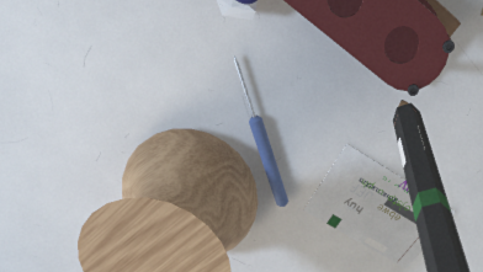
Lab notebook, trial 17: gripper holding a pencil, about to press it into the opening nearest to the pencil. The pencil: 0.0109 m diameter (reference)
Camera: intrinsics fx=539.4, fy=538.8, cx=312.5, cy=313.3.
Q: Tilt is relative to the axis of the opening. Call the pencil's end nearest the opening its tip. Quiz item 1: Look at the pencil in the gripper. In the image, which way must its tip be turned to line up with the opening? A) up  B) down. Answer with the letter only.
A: B
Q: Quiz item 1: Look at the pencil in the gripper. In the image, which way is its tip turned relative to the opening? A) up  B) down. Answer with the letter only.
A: A
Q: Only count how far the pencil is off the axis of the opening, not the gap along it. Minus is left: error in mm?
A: -2.0 mm
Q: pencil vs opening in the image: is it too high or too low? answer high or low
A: low
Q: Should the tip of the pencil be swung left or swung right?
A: It should be swung right.
